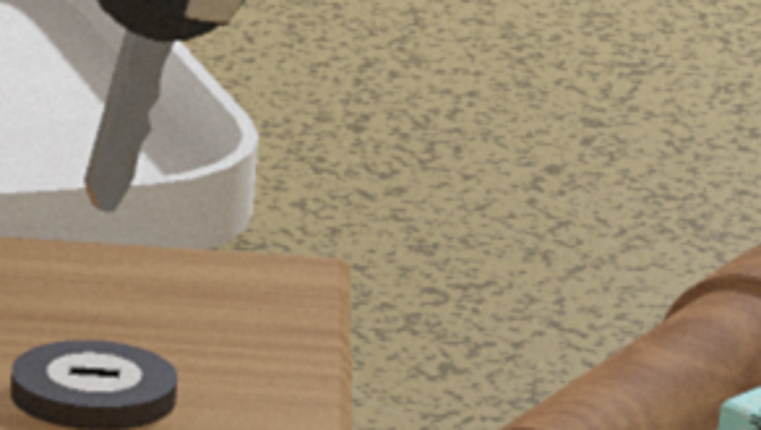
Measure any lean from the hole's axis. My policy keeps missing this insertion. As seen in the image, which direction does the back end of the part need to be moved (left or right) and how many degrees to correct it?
Left, 12 degrees
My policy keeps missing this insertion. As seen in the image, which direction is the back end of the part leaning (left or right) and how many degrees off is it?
Right, 12 degrees
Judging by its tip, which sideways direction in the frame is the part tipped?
Left
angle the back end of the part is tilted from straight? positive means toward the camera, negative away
-8°
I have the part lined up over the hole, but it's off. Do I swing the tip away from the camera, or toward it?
Away from the camera.
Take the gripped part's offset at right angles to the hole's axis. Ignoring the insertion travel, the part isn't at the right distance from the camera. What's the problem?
It's too close to the camera.
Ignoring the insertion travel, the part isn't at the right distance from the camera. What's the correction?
Move it farther from the camera.
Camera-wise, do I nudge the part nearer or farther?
farther
